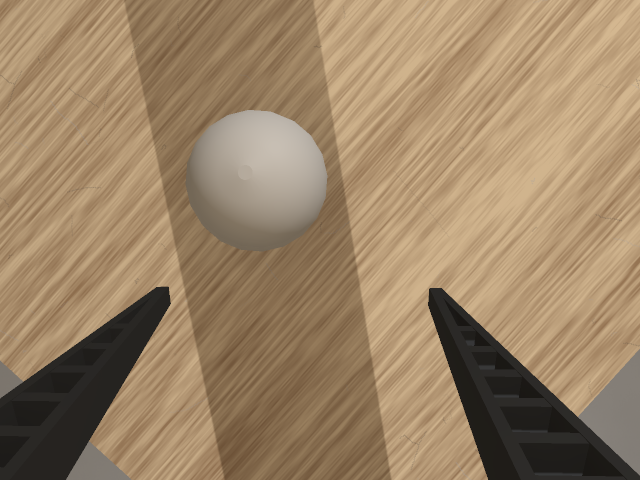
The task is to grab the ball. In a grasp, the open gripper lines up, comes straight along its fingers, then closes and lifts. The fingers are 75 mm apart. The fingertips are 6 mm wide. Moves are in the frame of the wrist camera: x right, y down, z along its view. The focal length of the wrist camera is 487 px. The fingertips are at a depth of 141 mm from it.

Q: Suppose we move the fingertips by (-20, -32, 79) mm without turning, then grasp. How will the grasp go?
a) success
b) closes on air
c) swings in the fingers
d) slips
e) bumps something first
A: a

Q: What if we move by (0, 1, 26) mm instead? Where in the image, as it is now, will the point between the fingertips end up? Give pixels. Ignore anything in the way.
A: (301, 290)

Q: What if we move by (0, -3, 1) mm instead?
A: (298, 283)

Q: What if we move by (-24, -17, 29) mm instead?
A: (234, 237)

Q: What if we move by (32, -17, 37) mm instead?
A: (390, 239)

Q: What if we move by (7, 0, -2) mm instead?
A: (321, 296)

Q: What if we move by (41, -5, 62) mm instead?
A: (403, 266)

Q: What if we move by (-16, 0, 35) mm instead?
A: (259, 284)

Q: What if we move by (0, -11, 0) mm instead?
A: (298, 258)
